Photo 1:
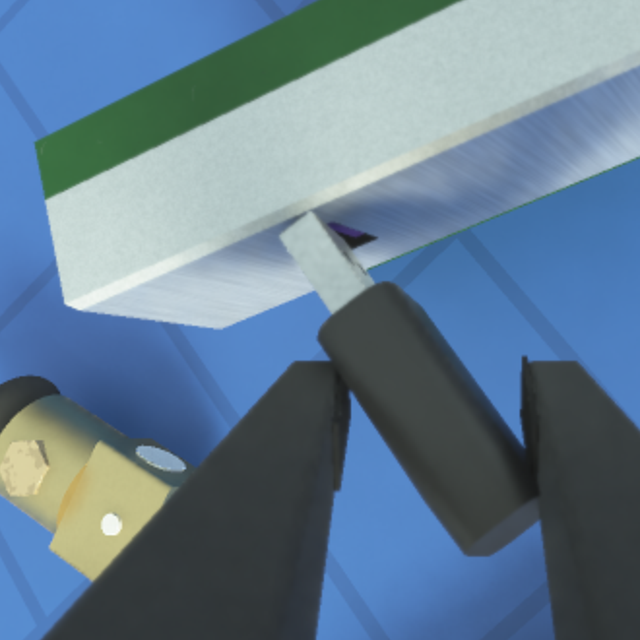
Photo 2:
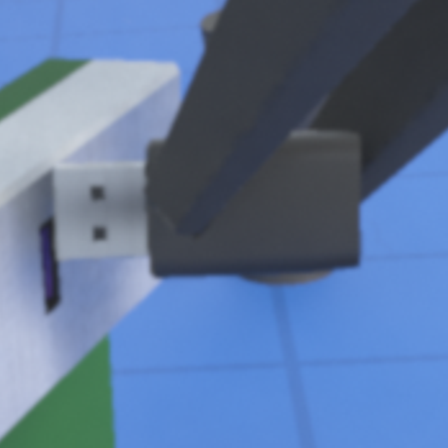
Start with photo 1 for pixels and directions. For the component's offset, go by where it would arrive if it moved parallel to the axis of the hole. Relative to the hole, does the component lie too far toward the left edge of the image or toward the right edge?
It lies too far toward the left edge.
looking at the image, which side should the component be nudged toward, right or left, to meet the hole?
right
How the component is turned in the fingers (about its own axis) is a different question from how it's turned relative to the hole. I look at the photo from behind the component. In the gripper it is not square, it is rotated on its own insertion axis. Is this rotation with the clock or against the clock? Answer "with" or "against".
against
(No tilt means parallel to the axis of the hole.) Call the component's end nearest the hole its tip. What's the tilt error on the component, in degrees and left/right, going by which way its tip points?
18° left
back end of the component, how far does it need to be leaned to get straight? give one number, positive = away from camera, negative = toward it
+8°
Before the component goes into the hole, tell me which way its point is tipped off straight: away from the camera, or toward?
Away
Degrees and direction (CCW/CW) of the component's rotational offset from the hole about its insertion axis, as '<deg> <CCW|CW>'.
11 CW
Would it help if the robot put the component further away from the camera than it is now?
Yes
